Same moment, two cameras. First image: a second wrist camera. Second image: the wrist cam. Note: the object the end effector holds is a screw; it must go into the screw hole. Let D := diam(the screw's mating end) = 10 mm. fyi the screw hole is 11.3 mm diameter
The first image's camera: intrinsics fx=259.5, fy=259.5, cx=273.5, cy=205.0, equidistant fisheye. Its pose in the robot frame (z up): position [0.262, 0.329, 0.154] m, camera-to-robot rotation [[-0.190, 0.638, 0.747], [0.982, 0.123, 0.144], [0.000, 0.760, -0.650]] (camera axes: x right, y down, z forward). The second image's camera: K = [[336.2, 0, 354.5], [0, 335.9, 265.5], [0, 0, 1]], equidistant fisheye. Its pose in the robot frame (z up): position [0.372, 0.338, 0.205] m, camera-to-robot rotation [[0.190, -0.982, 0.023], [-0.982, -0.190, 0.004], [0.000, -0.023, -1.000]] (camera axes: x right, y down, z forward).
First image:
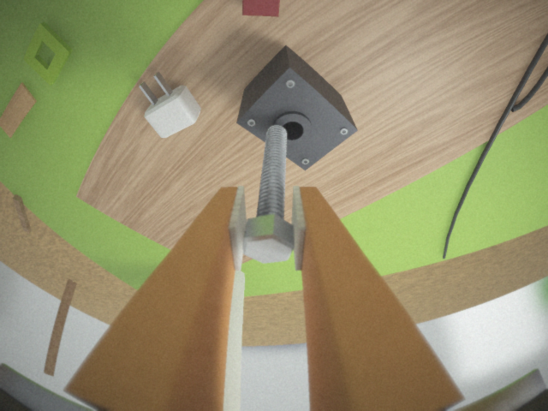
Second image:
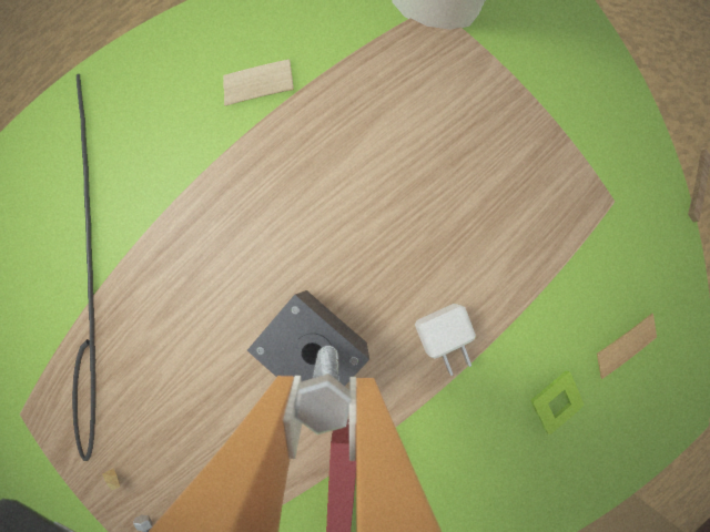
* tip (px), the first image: x=276, y=132
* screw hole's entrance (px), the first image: x=292, y=131
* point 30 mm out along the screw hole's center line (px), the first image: x=296, y=171
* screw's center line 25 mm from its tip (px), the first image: x=274, y=165
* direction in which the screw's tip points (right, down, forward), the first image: [0.05, -0.76, 0.65]
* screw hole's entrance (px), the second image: x=312, y=353
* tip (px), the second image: x=328, y=355
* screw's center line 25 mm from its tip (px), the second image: x=326, y=370
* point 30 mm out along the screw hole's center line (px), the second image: x=303, y=371
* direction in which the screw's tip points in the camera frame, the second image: [-0.05, 0.02, 1.00]
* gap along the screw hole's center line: 2.0 mm
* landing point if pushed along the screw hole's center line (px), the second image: x=328, y=354
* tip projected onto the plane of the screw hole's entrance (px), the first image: x=276, y=130
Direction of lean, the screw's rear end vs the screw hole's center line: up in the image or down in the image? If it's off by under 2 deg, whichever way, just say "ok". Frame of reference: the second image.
ok
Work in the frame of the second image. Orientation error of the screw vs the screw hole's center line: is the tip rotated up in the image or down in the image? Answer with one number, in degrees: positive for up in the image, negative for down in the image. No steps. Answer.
0
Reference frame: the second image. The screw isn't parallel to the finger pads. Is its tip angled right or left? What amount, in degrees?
3 deg left
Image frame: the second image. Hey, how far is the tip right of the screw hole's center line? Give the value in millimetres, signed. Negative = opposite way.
7.7
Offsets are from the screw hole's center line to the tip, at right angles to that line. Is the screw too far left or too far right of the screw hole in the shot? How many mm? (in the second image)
Right, 7.7 mm
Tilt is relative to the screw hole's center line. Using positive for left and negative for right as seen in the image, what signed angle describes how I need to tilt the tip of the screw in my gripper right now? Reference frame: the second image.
-3°
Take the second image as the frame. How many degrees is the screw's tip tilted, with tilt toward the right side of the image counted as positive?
-3°
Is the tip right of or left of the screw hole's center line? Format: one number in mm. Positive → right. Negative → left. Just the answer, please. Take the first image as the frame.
-7.7
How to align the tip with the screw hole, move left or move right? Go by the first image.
right
